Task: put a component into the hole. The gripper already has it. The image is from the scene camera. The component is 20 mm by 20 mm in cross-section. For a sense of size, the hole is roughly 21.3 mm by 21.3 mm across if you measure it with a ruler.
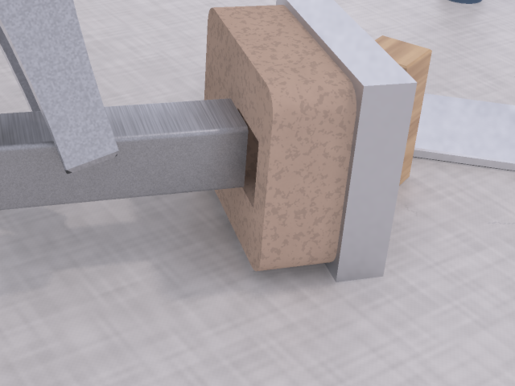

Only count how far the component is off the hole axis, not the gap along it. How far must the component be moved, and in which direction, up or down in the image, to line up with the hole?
4.6 mm down
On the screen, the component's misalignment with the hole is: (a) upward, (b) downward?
(a) upward
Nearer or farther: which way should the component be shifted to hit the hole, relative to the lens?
Nearer
